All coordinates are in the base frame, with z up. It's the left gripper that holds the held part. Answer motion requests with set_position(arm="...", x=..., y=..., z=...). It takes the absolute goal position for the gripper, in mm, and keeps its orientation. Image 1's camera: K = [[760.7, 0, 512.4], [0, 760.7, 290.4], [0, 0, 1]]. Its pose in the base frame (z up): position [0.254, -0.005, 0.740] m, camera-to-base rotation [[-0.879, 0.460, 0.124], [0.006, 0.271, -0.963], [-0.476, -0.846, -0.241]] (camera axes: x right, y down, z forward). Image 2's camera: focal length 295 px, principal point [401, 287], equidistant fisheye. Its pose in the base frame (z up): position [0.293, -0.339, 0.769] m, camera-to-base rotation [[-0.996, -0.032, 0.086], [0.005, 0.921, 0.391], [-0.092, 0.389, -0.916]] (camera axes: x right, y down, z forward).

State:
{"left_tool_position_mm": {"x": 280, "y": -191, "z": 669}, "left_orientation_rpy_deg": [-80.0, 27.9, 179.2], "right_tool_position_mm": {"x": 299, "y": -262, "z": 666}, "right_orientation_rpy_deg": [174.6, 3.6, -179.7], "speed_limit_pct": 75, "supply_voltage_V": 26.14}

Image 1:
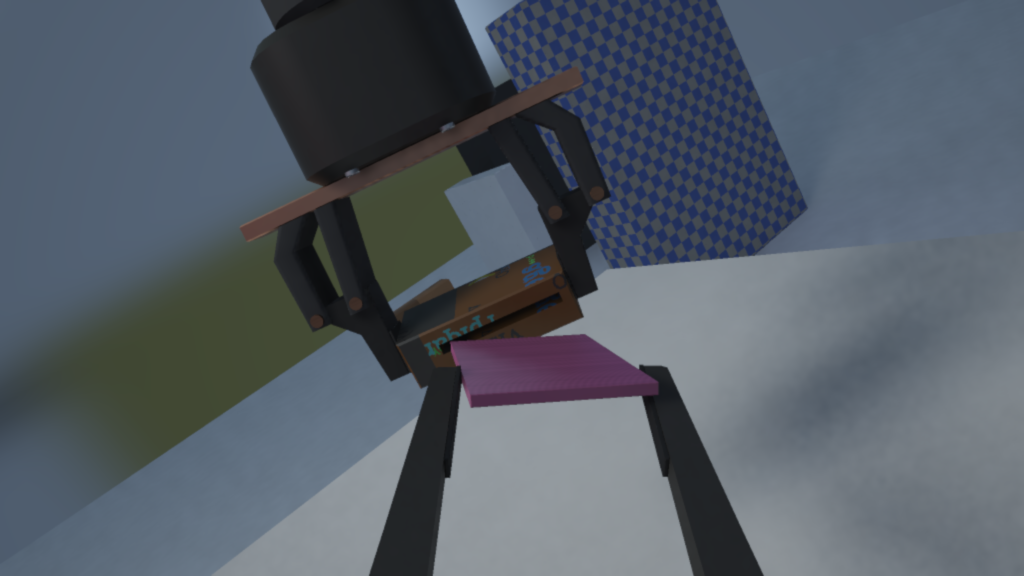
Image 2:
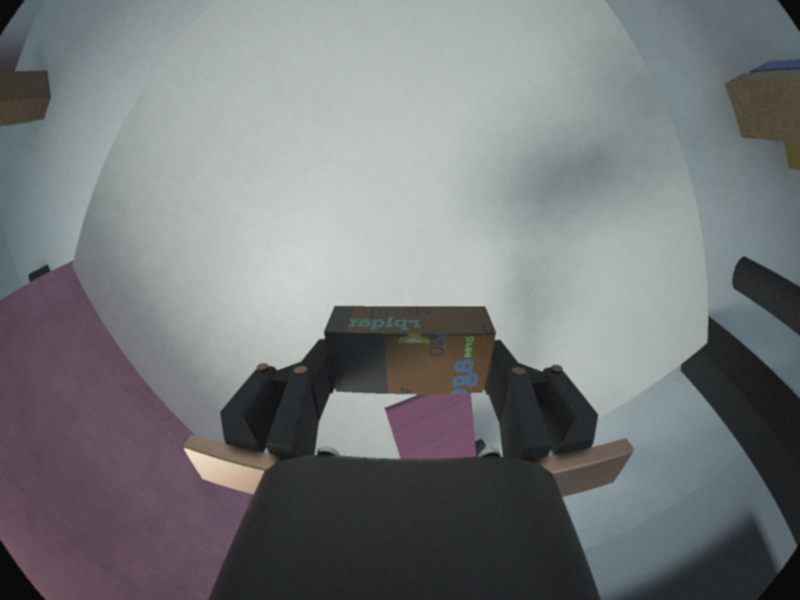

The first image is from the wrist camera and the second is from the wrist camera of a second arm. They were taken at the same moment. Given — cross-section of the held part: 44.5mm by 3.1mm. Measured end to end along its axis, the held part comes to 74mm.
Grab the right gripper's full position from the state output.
{"x": 299, "y": -262, "z": 666}

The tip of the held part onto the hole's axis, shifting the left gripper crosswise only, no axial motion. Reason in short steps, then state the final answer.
Now at {"x": 280, "y": -191, "z": 669}
Move by {"x": 4, "y": 0, "z": 5}
x: 280 + 4 = 284
y: -191 + 0 = -191
z: 669 + 5 = 674
=> set_position(arm="left", x=284, y=-191, z=674)
